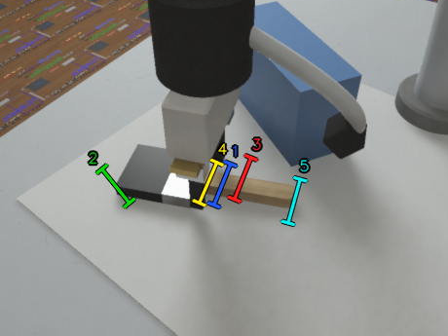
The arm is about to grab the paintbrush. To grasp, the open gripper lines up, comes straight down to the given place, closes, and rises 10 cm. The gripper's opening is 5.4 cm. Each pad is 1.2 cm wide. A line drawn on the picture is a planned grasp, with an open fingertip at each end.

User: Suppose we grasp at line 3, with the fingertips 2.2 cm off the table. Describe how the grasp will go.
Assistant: The fingers miss it, and close on air.
